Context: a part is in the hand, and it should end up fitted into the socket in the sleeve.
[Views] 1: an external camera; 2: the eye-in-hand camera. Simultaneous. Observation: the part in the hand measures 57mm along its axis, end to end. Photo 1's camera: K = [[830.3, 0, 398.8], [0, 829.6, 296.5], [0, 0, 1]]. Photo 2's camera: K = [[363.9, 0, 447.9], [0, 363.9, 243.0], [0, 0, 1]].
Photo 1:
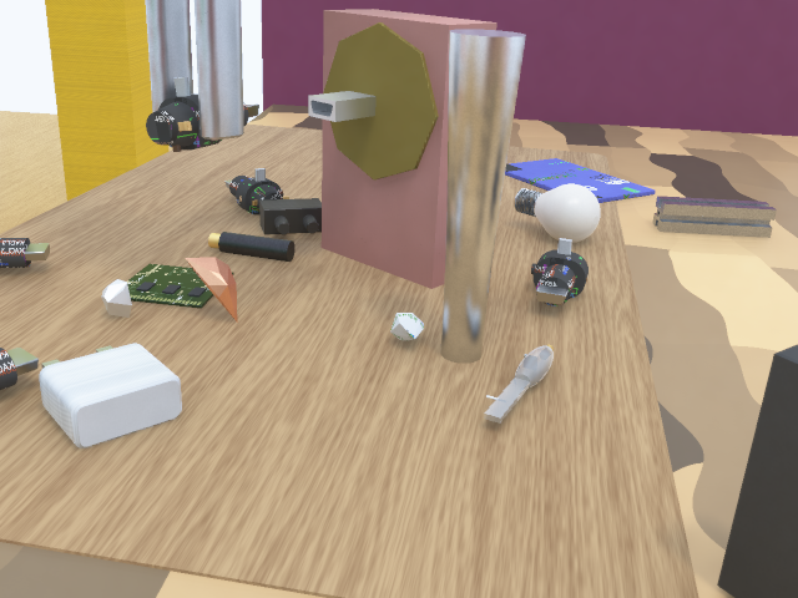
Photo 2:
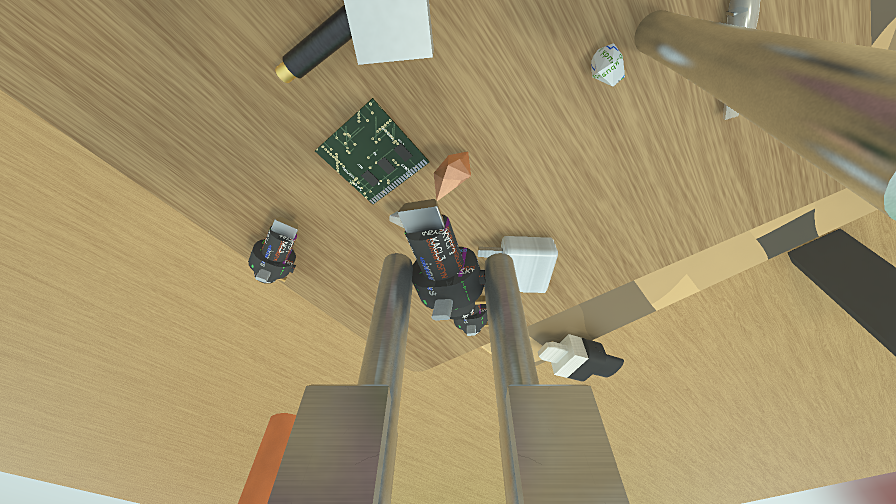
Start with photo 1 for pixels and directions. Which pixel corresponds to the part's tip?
(248, 110)

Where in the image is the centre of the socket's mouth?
(321, 108)

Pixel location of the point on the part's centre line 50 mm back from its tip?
(171, 126)

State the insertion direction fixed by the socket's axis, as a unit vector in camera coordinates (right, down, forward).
[0.67, -0.26, 0.70]

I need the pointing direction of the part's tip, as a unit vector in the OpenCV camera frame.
[0.52, -0.31, 0.79]

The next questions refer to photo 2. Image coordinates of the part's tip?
(418, 205)

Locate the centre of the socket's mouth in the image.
(397, 56)

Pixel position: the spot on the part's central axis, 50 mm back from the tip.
(455, 297)

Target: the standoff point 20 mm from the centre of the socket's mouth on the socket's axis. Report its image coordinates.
(408, 125)

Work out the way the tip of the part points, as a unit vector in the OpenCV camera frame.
[-0.28, -0.75, -0.61]

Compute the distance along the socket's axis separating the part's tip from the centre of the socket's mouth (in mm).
47.5 mm

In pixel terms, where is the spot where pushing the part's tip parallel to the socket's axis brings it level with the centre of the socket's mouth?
(394, 60)

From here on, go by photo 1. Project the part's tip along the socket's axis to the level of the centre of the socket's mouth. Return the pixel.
(321, 101)

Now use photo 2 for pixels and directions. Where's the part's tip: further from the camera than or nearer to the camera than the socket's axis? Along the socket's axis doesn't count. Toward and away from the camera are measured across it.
Nearer

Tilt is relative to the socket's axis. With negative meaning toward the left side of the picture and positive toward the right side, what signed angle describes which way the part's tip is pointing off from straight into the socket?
-11°

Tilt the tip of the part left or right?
Right

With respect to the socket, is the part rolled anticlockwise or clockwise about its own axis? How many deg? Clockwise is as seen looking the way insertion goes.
Anticlockwise, 10 degrees

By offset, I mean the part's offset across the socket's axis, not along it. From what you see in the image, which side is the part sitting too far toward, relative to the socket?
The left

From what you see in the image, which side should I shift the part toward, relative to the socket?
The right

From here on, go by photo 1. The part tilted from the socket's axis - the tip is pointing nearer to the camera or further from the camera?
Further

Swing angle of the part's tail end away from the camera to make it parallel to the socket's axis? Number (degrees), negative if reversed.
10
